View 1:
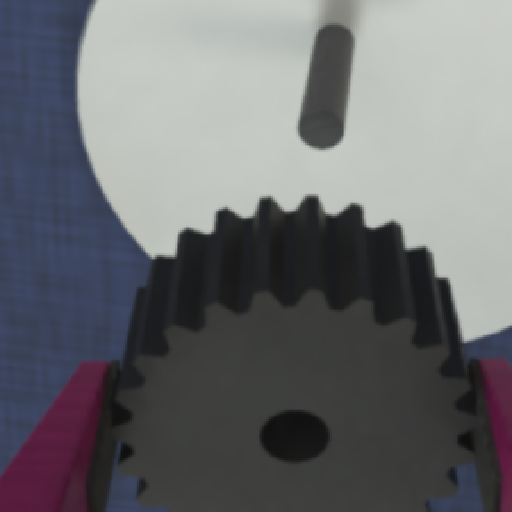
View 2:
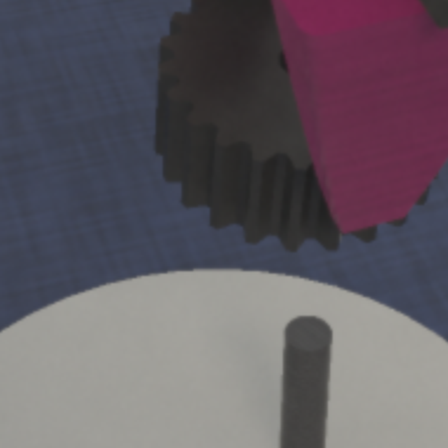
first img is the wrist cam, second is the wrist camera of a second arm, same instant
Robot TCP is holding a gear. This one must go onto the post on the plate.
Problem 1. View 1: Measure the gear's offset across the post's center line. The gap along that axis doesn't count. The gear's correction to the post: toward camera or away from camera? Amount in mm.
Toward camera, 4 mm.
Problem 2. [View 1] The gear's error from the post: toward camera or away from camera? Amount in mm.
Away from camera, 4 mm.
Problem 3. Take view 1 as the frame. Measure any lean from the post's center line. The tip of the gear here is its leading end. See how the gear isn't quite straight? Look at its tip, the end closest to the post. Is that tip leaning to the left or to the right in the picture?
Left
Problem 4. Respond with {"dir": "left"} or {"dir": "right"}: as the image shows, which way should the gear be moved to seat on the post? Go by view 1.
{"dir": "left"}
